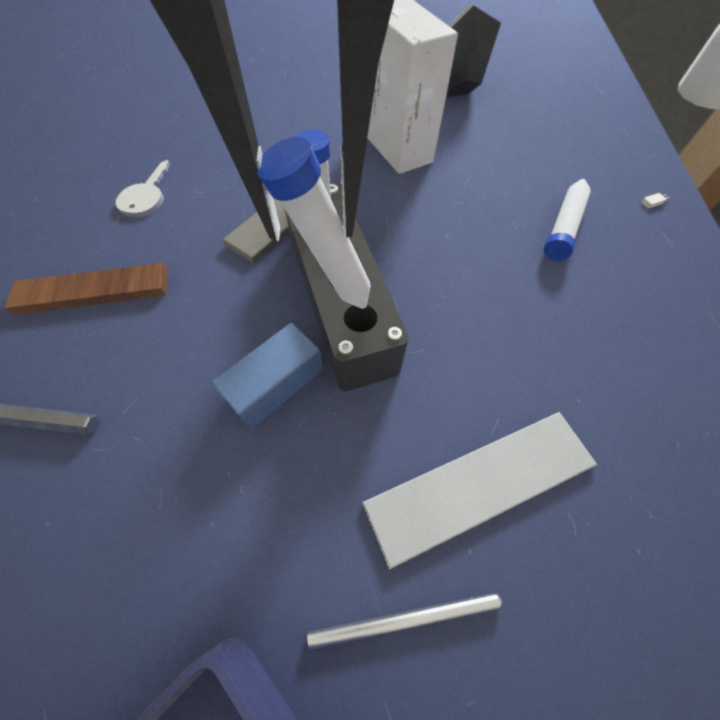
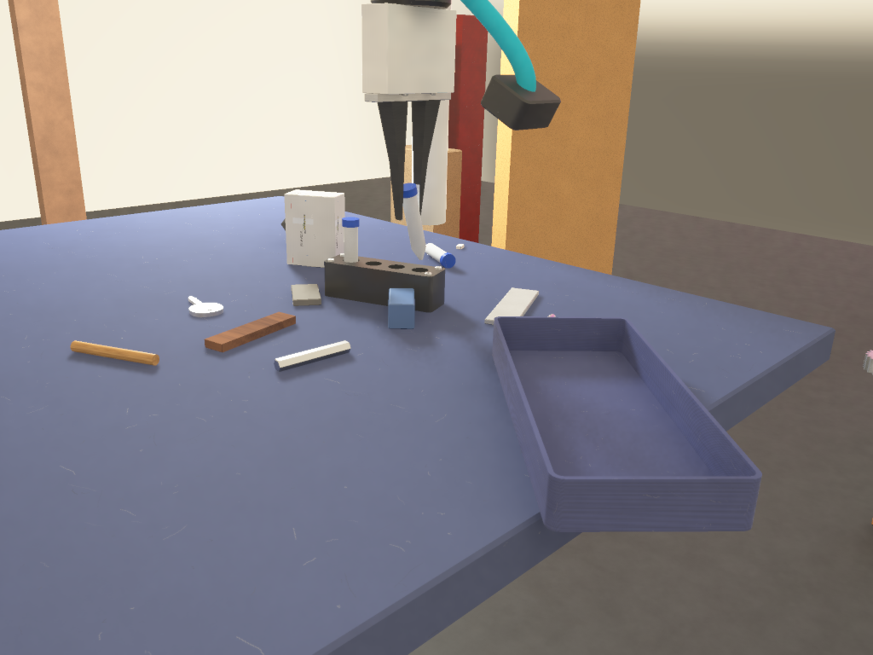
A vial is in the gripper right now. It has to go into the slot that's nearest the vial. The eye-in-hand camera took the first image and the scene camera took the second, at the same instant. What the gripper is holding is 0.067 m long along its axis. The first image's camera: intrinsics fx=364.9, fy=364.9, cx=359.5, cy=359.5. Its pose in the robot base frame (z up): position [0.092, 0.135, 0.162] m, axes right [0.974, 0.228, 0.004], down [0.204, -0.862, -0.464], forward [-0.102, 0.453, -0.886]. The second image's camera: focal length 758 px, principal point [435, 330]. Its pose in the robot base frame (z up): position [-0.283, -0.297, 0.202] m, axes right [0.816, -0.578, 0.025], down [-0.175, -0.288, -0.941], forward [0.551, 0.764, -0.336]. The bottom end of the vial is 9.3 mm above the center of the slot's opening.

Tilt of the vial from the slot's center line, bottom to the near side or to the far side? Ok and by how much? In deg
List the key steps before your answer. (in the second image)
If it were straight, the vial would be seen about 76° from end-on
It's seen about 62° from end-on
Its top leans 76 - 62 = 14° to the near side, so its bottom points to the far side
Answer: 14 degrees to the far side

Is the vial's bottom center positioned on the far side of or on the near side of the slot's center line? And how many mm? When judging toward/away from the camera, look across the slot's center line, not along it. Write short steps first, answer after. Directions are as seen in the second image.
The second image: bottom at [421, 259], slot at [420, 270]
The first image: bottom at [363, 305], slot at [360, 317]
Let g be the gap along the axis, d the offset away from the second image's camera, and s the offset to the right in the second image
s ≈ 0.8 mm
In the second image it looks 9.1 mm out along the axis: 0.97 g + 0.26 d = 9.1
In the first image it looks 1.1 mm across the axis (right is positive): 0.73 d + 0.68 s = 1.1
Solving: g = 9.2 mm, d = 0.8 mm
Answer: 0.8 mm to the far side

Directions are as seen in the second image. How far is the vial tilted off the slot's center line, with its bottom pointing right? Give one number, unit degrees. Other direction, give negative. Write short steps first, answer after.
Bottom at [421, 259]
50 mm back along its center line: [410, 206]
If it were straight, that would be at [422, 200]
The difference has a component of 11.3 px left
At about 1.21 px/mm, that's 11.3 / 1.21 = 9.3 mm
Its top leans asin(9.3 / 50) = 11° that way, so its bottom points right
Answer: 11

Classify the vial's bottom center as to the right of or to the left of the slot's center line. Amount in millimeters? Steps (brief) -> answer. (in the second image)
Bottom at [421, 259], slot at [420, 270]
Gap along the axis ≈ 9.3 mm
Pushed straight in, it lands at [420, 269]
Its miss has a component of 0.9 px right
Scale that way ≈ 1.17 px/mm
Offset = 0.9 / 1.17 = 0.8 mm
Answer: 0.8 mm right

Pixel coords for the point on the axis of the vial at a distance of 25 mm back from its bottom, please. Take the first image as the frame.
[341, 265]

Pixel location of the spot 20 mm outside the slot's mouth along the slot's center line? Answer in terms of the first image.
[360, 288]

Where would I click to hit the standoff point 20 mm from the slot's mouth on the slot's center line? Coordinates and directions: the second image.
[420, 247]

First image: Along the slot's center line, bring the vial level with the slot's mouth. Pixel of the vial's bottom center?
[363, 318]

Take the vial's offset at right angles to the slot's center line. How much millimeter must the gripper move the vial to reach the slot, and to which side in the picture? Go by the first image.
1.1 mm to the left

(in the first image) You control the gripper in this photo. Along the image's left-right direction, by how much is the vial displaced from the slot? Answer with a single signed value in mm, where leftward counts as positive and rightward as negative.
-1.1 mm

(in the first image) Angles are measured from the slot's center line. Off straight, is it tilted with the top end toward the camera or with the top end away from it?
Top toward
